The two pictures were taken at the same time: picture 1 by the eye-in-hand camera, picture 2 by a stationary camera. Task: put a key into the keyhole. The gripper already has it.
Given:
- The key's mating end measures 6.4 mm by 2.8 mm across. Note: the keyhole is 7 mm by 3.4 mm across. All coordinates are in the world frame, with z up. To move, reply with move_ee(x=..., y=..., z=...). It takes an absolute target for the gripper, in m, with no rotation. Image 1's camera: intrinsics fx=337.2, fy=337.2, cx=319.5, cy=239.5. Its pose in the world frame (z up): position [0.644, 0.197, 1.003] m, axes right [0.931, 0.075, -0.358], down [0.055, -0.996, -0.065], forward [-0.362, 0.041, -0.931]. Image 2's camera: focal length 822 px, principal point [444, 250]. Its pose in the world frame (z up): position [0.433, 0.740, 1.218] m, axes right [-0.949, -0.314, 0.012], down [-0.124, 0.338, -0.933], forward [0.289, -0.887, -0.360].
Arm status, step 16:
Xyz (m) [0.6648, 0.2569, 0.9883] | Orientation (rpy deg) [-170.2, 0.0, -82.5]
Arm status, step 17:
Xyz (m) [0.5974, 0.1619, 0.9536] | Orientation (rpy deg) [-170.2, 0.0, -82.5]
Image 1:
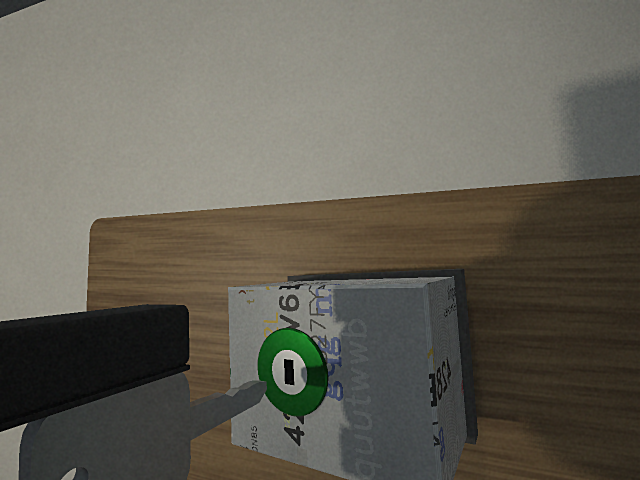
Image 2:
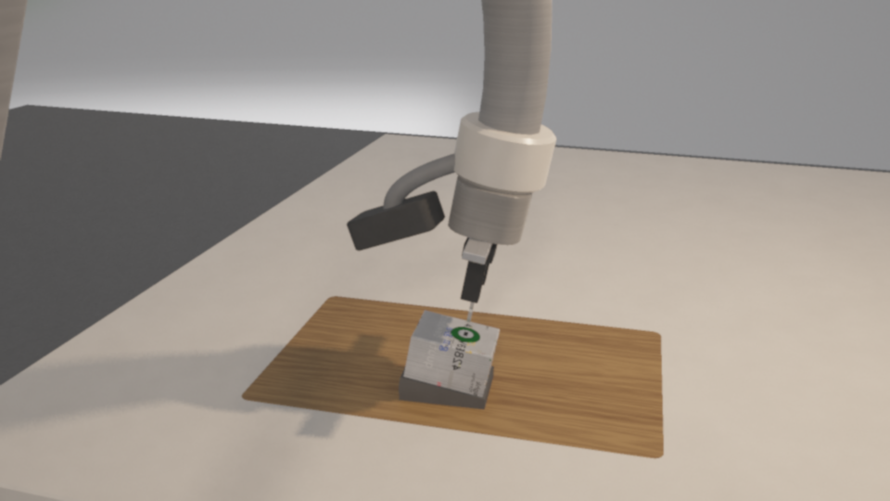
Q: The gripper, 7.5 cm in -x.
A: move_ee(x=0.5224, y=0.1619, z=0.9536)

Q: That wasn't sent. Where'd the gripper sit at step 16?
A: [0.6648, 0.2569, 0.9883]
